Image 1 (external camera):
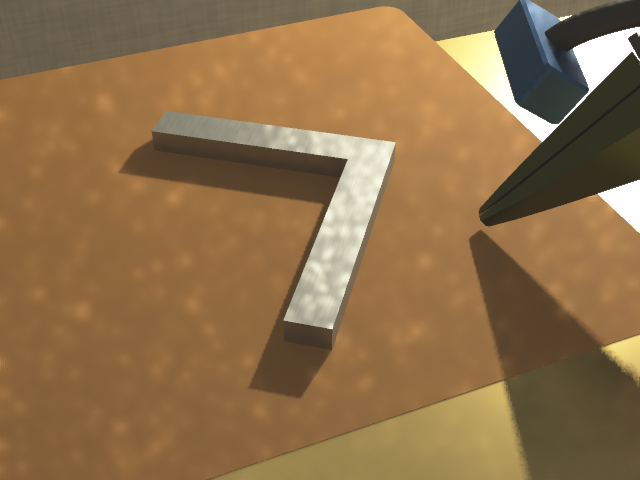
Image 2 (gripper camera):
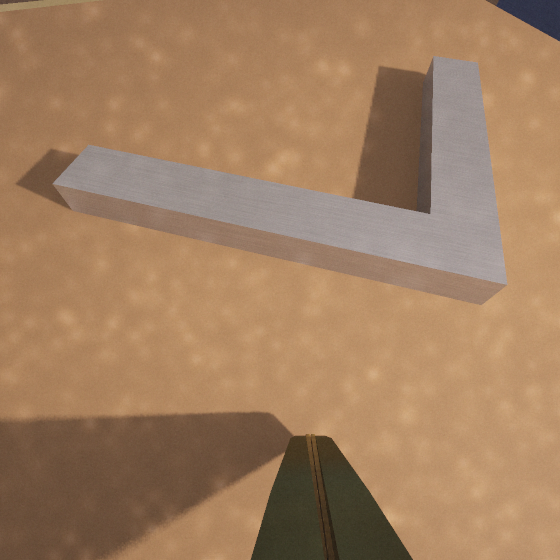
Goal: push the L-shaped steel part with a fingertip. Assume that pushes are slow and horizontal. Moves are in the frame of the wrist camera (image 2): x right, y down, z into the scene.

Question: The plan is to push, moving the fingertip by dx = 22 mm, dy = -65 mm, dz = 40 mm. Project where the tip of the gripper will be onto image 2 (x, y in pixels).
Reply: [356, 219]

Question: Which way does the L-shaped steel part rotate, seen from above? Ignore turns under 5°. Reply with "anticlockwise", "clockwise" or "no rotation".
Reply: no rotation
